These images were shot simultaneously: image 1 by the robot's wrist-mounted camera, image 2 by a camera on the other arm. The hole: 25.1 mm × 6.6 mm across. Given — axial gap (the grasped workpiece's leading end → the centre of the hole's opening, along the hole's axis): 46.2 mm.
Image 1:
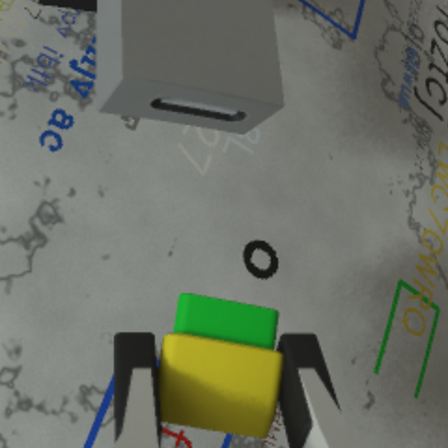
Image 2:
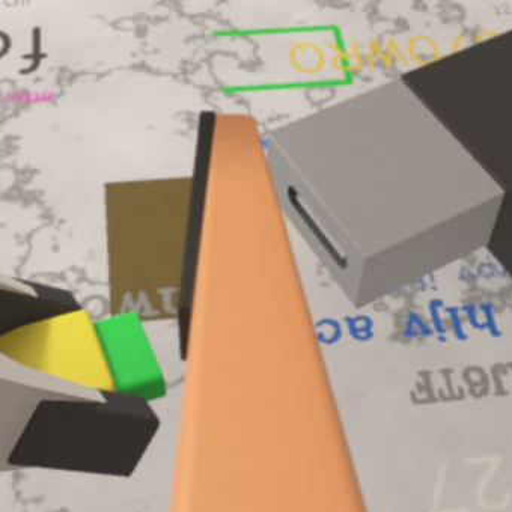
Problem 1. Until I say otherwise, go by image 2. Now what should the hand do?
Swing the grasped workpiece's tail end 9° toward the bottom of the picture and 5° to the near side, pivoting on its leading end. Roll it 17° clockwise, as seen from its tail end. Move the grasped workpiece 9 mm toward the top of the picture. Then slide it straight in.
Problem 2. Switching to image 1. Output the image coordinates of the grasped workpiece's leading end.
[229, 303]
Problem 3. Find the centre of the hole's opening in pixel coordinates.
[199, 109]
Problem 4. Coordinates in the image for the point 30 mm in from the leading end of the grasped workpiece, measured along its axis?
[210, 429]
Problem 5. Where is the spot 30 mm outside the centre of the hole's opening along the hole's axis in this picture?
[205, 228]
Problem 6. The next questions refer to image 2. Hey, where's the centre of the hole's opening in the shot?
[316, 226]
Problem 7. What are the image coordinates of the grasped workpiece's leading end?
[150, 351]
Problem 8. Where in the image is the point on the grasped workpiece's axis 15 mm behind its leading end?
[79, 372]
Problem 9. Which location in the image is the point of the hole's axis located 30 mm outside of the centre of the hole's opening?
[200, 280]
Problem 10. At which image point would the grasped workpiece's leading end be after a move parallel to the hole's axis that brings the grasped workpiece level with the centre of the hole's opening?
[334, 264]
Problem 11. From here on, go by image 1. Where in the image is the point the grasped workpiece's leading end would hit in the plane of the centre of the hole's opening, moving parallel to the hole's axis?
[221, 122]
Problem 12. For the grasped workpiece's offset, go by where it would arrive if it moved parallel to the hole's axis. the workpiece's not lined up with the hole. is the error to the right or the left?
to the right
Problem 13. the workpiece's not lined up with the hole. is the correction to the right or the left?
to the left
